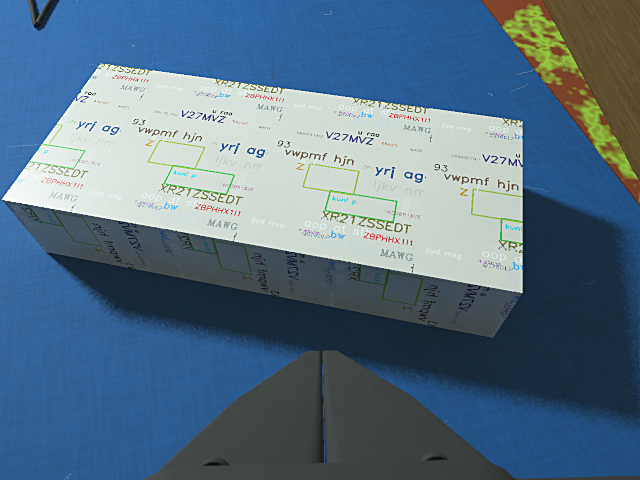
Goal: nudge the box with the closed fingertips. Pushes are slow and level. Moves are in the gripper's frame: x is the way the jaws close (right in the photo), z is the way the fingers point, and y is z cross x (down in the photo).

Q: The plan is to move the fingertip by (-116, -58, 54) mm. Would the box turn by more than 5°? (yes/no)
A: yes
